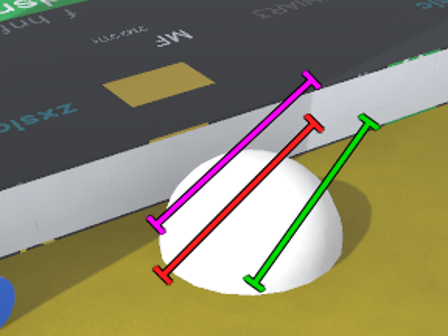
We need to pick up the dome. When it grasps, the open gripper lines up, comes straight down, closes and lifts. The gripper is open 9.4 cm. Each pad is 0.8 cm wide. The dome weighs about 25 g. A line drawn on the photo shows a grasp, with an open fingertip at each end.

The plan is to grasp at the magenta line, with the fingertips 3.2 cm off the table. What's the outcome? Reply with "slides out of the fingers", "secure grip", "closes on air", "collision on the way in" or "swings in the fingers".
closes on air
